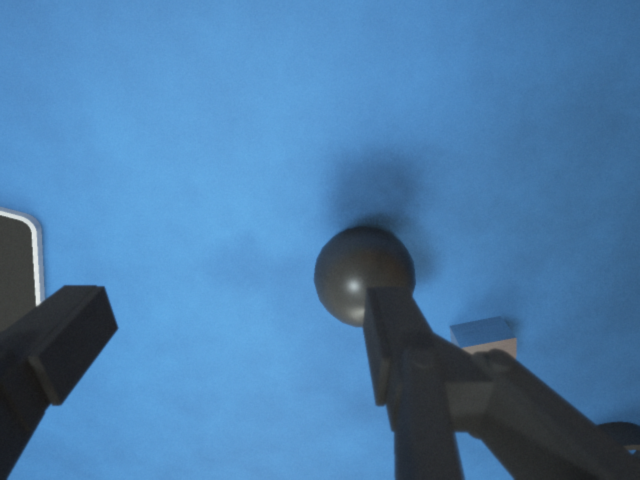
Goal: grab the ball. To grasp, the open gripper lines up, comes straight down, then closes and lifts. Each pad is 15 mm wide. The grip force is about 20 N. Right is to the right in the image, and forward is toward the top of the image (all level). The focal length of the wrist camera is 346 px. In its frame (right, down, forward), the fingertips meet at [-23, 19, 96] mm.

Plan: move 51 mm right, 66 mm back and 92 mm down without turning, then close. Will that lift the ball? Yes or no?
No

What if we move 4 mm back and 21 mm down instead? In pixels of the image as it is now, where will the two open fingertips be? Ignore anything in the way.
[148, 277] and [356, 278]

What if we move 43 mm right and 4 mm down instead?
[270, 298] and [511, 299]

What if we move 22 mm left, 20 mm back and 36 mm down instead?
[119, 290] and [295, 291]

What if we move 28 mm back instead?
[136, 377] and [359, 377]

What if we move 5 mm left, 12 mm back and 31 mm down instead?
[151, 281] and [338, 282]

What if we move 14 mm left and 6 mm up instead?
[48, 321] and [315, 322]

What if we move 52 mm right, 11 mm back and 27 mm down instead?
[304, 285] and [496, 286]
